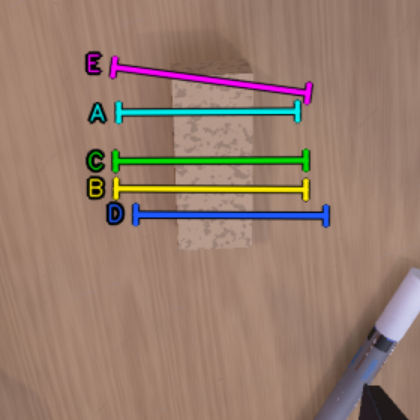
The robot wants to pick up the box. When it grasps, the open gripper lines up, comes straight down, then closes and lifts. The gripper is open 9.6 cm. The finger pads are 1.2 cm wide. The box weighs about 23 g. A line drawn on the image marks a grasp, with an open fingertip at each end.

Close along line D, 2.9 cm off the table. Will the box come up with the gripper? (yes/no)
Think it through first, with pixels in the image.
Open fingertips: (135, 214) and (326, 215)
Way in: clear.
Between the pads: nothing. They close 0.2 cm short of it.
Answer: no
